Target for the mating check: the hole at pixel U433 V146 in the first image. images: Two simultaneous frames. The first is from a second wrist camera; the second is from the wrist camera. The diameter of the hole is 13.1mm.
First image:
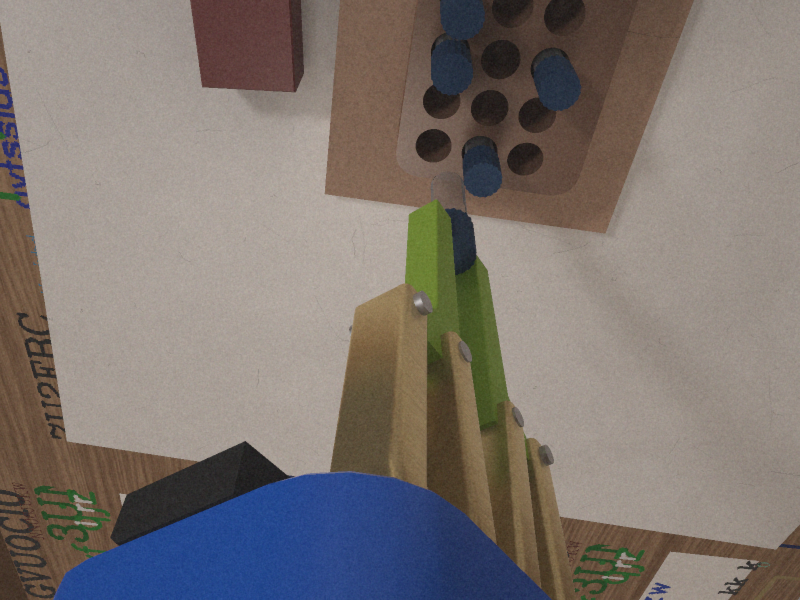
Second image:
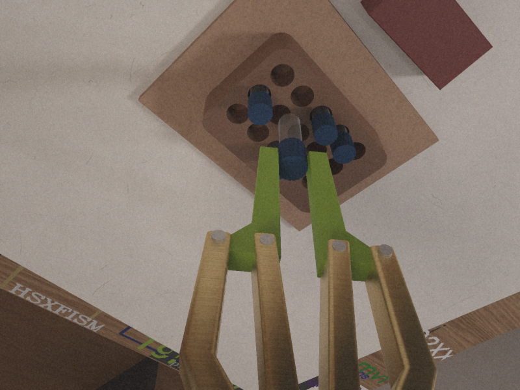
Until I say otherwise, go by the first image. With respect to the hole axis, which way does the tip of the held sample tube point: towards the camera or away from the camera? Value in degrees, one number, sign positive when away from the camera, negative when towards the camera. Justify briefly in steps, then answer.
Tip at (447, 185)
10 mm back along its center line: (448, 201)
If it were straight, that would be at (447, 200)
The difference has a component of 0.9 px away from the camera
At about 2.94 px/mm, that's 0.9 / 2.94 = 0.3 mm
Its rear end leans asin(0.3 / 10) = 2° that way, so its tip points towards the camera
Answer: -2
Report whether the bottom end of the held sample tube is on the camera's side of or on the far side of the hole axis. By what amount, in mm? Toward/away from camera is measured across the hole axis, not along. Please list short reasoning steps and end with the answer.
The first image: tip at (447, 185), hole at (433, 146)
The second image: tip at (289, 122), hole at (282, 75)
Let g be the gap along the axis, d the offset away from the first image's camera, and s the offset to the right in the first image
s ≈ 4.3 mm
In the first image it looks 11.9 mm out along the axis: 0.42 g + 0.91 d - 0.02 s = 11.9
In the second image it looks 21.9 mm out along the axis: 0.42 g - 0.65 d + 0.64 s = 21.9
Solving: g = 38.5 mm, d = -4.6 mm
Answer: camera's side, 4.6 mm
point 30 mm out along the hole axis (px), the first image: (433, 185)
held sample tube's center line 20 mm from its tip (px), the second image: (290, 144)
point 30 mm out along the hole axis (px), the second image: (286, 101)
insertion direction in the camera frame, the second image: [-0.02, -0.63, 0.77]
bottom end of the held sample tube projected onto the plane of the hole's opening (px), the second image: (284, 86)
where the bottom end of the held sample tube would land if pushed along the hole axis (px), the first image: (445, 133)
